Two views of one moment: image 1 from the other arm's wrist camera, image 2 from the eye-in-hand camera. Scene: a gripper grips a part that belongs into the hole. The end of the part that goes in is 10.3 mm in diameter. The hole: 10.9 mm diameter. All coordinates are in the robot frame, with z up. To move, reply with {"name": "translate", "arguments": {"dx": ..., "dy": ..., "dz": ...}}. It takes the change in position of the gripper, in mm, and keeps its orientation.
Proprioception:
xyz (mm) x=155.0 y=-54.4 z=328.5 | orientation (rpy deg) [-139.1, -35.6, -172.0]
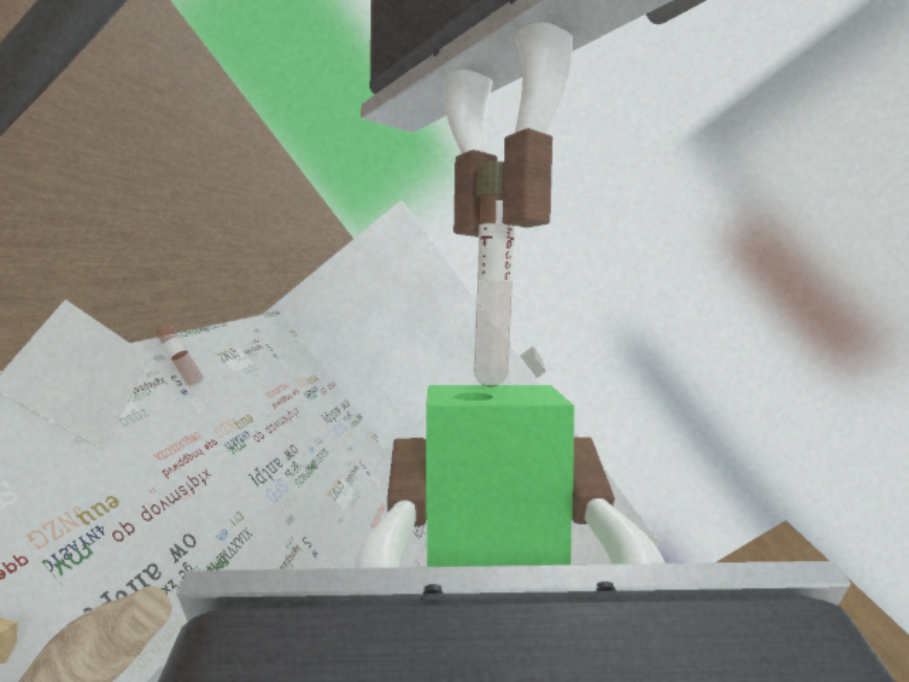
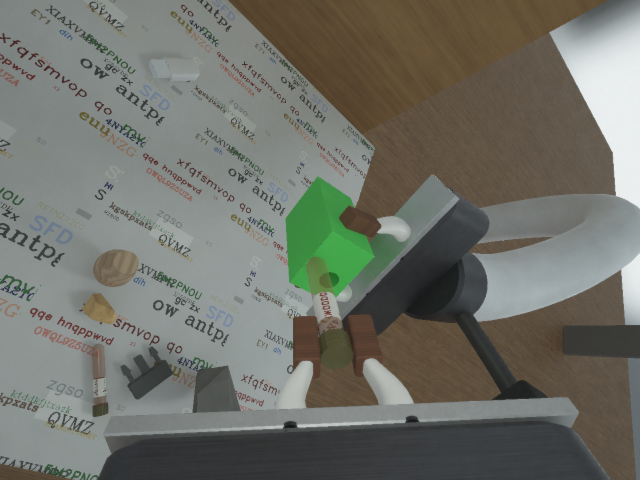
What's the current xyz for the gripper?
x=155.0 y=-54.4 z=328.5
